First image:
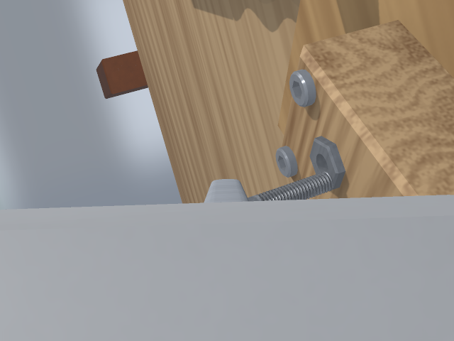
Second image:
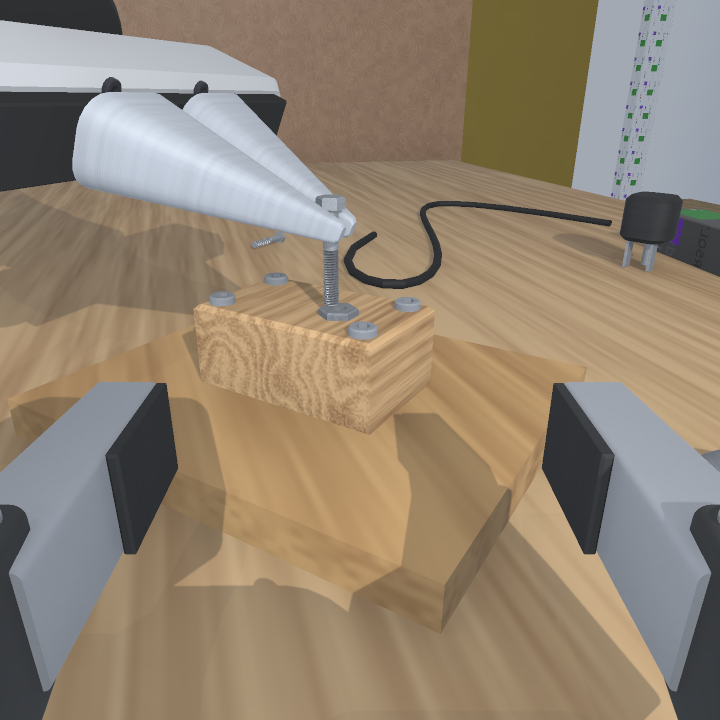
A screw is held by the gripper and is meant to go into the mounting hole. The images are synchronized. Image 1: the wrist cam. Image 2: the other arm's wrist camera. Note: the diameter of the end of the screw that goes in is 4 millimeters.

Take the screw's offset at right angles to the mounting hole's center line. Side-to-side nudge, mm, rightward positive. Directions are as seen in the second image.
2 mm

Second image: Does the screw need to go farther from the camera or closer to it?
Closer to the camera, by 3 mm.

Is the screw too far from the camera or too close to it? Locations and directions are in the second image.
Too far from the camera, by 3 mm.
